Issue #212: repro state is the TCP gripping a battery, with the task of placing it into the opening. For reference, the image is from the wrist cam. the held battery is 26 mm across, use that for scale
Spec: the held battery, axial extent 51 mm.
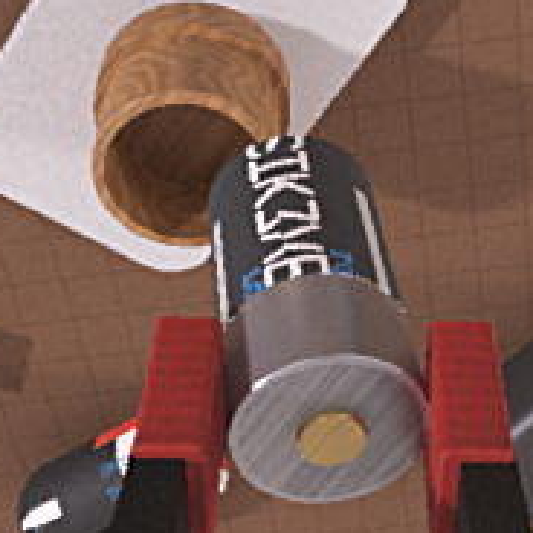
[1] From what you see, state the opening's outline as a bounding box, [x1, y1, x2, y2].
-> [104, 103, 265, 238]
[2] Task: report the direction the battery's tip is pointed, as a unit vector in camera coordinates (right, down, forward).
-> [-0.14, -0.56, 0.81]
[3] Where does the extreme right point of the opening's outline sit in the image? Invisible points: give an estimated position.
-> (265, 177)
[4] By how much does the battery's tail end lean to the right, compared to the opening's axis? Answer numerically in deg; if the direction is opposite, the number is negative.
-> 6
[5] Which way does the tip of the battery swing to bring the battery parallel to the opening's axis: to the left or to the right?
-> right
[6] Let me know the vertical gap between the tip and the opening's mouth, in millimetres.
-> 14.8 mm
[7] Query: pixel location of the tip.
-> (290, 203)
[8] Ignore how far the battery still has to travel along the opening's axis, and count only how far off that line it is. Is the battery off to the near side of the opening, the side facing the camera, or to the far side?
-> near
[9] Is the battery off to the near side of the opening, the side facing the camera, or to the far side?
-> near
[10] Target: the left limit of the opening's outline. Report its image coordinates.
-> (103, 169)
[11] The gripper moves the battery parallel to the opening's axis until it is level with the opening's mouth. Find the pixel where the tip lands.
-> (289, 154)
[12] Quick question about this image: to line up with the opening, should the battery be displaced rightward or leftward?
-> It should be displaced leftward.
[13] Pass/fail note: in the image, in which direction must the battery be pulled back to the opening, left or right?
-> Left
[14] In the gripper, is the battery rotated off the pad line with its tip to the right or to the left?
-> left
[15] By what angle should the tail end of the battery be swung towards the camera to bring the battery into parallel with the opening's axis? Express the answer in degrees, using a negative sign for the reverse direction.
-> 1
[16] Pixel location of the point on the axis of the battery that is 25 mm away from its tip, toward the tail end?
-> (308, 306)
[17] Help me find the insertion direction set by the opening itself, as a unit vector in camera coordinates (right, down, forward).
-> [-0.05, -0.55, 0.83]
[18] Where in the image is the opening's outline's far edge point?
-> (183, 238)
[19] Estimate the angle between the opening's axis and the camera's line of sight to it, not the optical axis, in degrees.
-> 33°
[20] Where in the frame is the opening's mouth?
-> (185, 173)
